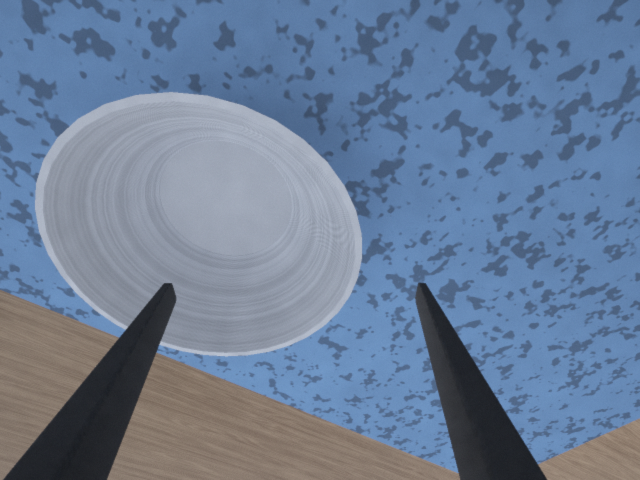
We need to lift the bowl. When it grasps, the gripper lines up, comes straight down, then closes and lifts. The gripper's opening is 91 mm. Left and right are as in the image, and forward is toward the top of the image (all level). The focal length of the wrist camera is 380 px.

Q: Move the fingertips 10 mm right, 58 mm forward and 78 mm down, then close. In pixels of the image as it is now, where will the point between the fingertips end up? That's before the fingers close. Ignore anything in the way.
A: [323, 80]

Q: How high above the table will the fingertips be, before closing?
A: 34 mm

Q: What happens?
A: A finger hits the bowl on the way in.
